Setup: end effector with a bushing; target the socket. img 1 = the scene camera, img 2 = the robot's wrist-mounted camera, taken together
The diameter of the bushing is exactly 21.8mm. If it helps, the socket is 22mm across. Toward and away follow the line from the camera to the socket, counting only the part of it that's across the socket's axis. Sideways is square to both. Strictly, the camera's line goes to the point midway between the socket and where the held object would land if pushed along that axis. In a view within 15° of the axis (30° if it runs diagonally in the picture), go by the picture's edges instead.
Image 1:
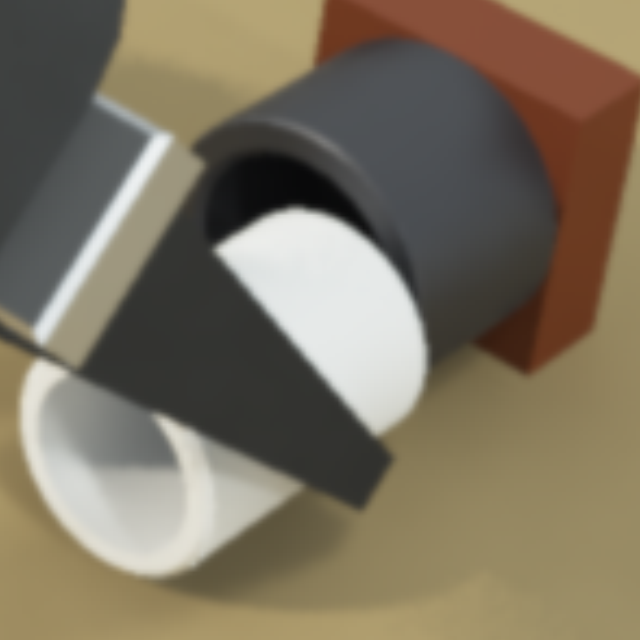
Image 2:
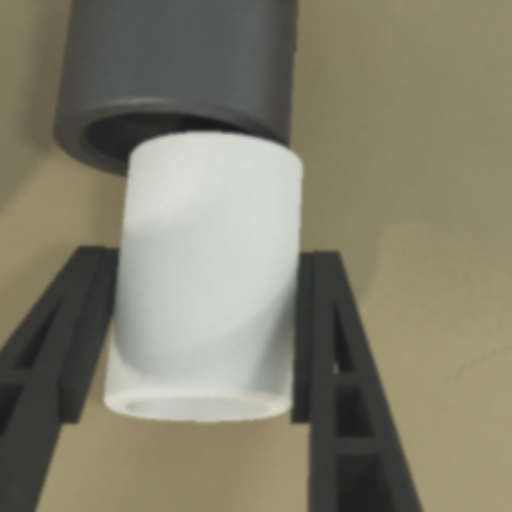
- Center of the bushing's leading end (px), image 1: (327, 321)
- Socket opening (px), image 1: (291, 267)
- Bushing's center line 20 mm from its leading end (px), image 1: (189, 412)
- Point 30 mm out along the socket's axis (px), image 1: (80, 401)
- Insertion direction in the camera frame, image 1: [0.69, -0.30, 0.65]
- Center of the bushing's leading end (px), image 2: (217, 164)
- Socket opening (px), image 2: (173, 147)
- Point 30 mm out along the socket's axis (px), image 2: (150, 388)
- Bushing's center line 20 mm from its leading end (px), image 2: (205, 318)
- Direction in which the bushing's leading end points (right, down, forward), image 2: [-0.01, -0.90, 0.43]
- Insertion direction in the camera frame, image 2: [-0.01, -0.90, 0.43]
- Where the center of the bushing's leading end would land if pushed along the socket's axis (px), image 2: (218, 155)
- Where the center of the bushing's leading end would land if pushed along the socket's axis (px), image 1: (335, 316)

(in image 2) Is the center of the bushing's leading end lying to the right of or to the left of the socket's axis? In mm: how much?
Right, 6 mm

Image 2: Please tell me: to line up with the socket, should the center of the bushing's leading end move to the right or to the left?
Left

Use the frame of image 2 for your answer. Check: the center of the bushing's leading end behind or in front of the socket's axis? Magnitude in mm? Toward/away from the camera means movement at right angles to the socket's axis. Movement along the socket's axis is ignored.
Behind, 2 mm

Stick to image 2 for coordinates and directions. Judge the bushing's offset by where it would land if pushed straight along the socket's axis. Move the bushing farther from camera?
No
